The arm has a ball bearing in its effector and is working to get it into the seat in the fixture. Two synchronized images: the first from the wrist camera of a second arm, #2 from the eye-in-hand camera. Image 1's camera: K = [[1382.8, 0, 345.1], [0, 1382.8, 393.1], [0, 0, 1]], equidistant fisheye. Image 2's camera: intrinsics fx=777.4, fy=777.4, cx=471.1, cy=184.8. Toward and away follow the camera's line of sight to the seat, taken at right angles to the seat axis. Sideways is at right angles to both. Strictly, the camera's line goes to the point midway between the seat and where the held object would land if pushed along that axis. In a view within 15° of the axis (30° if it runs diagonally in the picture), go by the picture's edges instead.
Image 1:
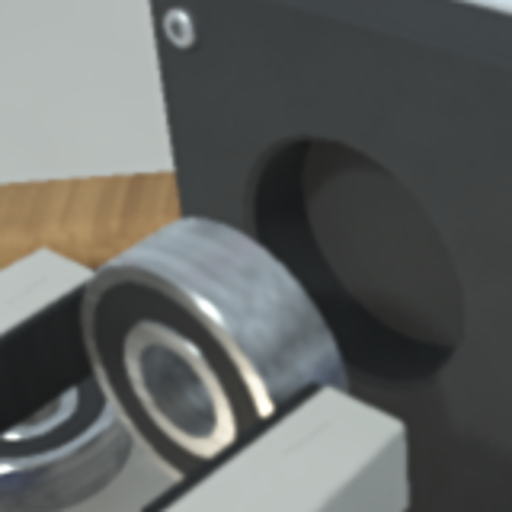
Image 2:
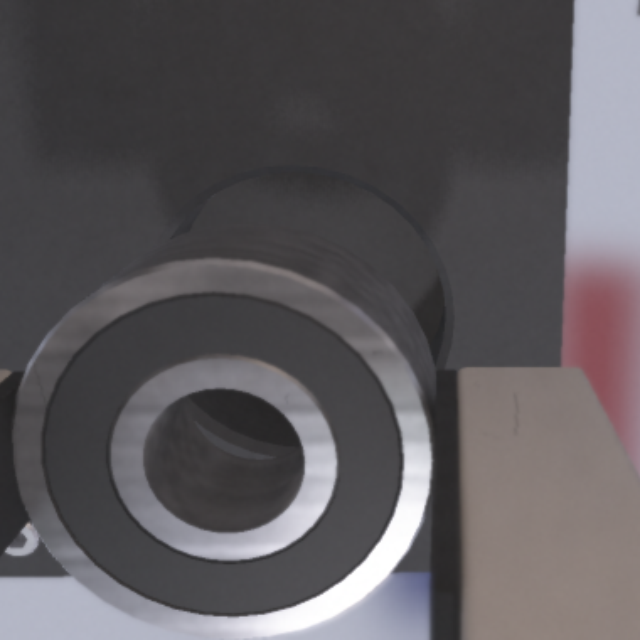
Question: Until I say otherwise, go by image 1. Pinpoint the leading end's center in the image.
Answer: (242, 345)
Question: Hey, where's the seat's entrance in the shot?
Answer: (348, 267)
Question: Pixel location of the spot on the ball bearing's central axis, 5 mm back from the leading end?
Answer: (206, 370)
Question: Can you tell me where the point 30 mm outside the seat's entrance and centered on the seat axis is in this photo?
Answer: (139, 417)
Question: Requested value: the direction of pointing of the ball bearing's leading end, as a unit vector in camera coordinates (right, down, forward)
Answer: [0.65, -0.51, 0.56]
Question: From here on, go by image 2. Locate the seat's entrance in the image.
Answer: (298, 318)
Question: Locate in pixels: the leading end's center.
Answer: (256, 397)
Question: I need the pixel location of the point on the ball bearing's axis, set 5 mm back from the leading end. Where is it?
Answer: (239, 431)
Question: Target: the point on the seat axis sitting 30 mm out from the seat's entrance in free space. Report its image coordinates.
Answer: (203, 510)
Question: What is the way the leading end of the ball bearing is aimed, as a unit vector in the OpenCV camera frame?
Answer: [-0.03, -0.21, 0.98]
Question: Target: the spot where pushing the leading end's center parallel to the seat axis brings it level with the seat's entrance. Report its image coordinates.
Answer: (296, 317)
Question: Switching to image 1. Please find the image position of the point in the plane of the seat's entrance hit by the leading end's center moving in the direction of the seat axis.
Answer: (348, 269)
